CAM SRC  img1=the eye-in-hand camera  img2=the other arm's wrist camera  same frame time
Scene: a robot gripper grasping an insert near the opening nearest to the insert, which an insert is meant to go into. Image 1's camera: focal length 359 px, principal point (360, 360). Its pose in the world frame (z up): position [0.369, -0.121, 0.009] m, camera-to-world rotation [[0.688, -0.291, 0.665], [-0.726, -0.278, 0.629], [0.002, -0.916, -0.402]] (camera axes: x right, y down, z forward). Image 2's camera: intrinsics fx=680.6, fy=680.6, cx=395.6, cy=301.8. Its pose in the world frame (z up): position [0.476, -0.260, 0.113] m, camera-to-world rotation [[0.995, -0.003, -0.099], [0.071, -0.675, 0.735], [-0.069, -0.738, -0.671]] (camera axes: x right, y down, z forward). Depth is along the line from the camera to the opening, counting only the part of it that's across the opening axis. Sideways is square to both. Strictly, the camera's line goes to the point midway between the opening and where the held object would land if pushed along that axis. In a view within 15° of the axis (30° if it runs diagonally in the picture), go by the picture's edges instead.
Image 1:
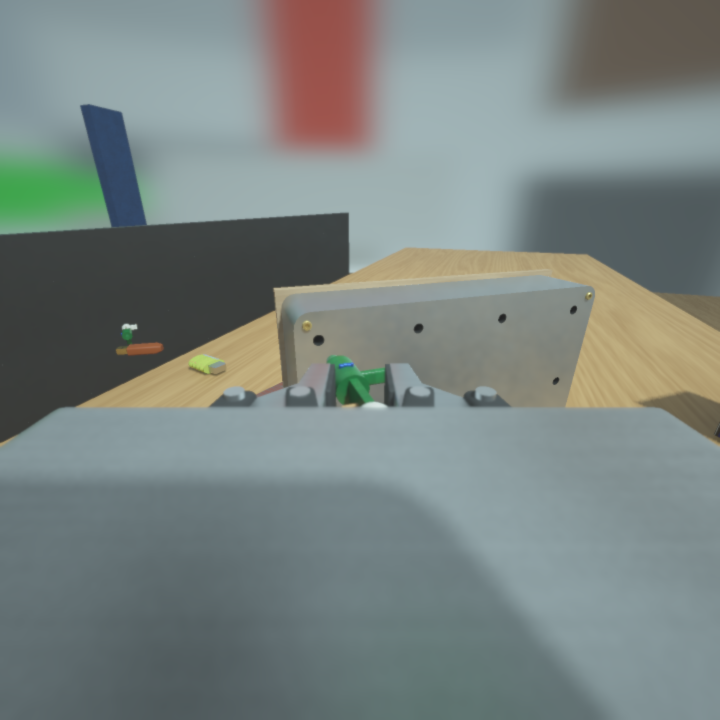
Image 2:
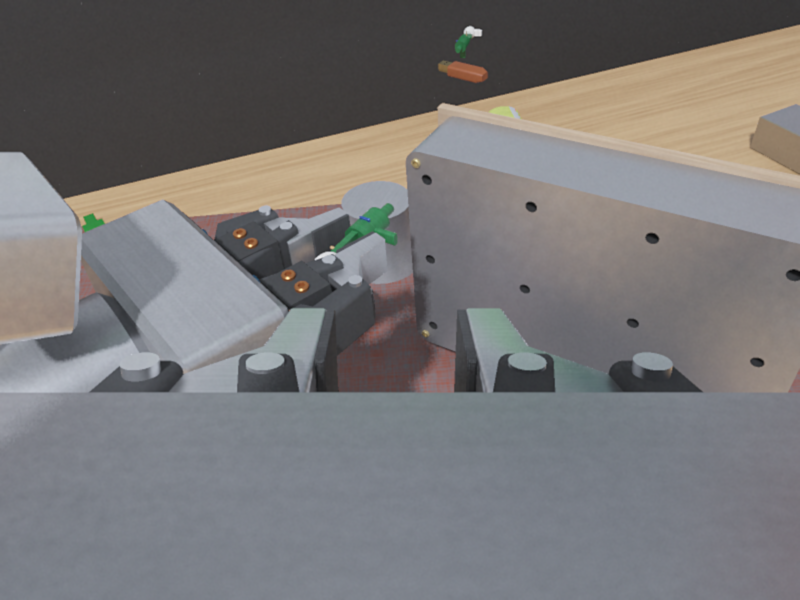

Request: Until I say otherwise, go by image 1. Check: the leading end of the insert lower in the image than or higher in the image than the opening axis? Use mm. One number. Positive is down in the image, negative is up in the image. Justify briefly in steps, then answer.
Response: Tip at (332, 360), opening at (318, 340)
Gap along the axis ≈ 27.5 mm
Pushed straight in, it lands at (314, 335)
Its miss has a component of 5.3 px up in the image
Scale that way ≈ 2.23 px/mm
Offset = 5.3 / 2.23 = 2.4 mm
Final answer: -2.4

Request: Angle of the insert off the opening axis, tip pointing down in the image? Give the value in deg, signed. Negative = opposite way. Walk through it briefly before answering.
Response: Tip at (332, 360)
30 mm back along its center line: (359, 400)
If it were straight, that would be at (360, 400)
The difference has a component of 0.5 px up in the image
At about 3.09 px/mm, that's 0.5 / 3.09 = 0.2 mm
Its tail end leans asin(0.2 / 30) = 0° that way
Final answer: 0

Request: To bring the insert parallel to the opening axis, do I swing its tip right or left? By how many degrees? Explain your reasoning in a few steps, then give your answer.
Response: Tip at (332, 360)
30 mm back along its center line: (359, 400)
If it were straight, that would be at (360, 400)
The difference has a component of 1.3 px left
At about 3.4 px/mm, that's 1.3 / 3.4 = 0.4 mm
Its tail end leans asin(0.4 / 30) = 1° that way, so its tip points right
Final answer: left, 1°

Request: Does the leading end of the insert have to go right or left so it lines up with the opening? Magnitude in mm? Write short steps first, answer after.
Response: Tip at (332, 360), opening at (318, 340)
Gap along the axis ≈ 27.5 mm
Pushed straight in, it lands at (314, 335)
Its miss has a component of 3.7 px left
Scale that way ≈ 2.34 px/mm
Offset = 3.7 / 2.34 = 1.6 mm
Final answer: right, 1.6 mm

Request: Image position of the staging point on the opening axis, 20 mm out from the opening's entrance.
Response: (331, 358)

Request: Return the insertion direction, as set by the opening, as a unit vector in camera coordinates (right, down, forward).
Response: [-0.34, -0.38, 0.86]

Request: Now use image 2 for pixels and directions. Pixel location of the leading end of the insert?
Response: (389, 207)

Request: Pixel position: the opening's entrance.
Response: (426, 179)

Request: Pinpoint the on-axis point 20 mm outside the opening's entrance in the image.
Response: (403, 203)

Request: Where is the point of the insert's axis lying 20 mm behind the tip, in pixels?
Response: (362, 234)

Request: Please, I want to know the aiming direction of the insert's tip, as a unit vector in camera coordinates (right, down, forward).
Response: [0.52, -0.60, 0.61]

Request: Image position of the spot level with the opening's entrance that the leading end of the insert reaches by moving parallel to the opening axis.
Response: (423, 174)

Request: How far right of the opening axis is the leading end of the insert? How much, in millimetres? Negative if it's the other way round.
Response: -2.7

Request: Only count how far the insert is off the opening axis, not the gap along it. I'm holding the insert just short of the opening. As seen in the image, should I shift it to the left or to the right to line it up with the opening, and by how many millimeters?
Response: To the right, 2.7 mm

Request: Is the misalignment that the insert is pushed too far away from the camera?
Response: No

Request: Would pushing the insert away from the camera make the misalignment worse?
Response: No
